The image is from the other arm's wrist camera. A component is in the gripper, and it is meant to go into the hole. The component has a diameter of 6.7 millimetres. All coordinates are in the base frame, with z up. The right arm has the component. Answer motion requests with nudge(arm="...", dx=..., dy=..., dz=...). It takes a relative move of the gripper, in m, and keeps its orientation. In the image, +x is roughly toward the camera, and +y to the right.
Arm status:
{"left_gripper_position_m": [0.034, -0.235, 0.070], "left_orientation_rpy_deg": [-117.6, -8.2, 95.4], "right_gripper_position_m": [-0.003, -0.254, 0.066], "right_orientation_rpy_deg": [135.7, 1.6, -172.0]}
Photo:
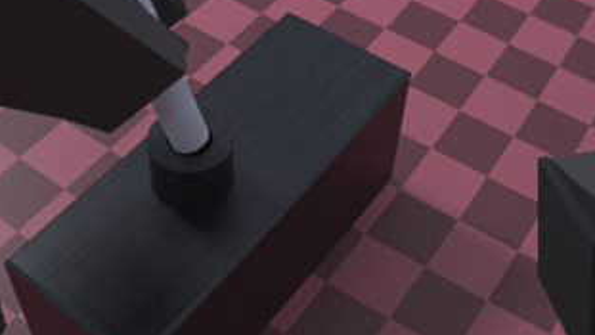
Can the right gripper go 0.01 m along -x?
nudge(arm="right", dx=-0.010, dy=0.000, dz=0.000)
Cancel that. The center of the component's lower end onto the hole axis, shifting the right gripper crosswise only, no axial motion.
nudge(arm="right", dx=-0.001, dy=0.000, dz=0.000)
